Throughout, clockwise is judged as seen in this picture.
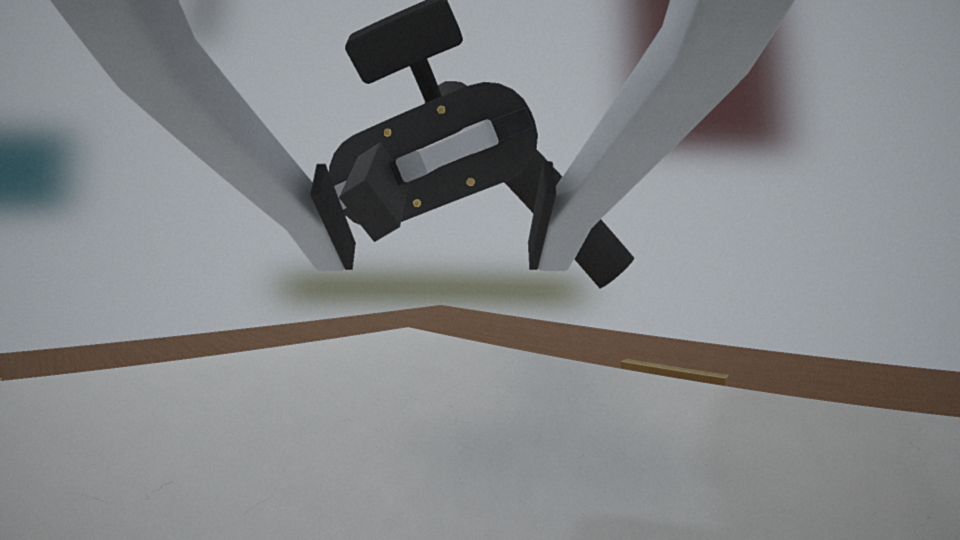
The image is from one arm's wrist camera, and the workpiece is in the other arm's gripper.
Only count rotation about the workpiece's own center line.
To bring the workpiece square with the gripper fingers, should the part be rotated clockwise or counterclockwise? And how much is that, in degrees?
clockwise, 9 deg
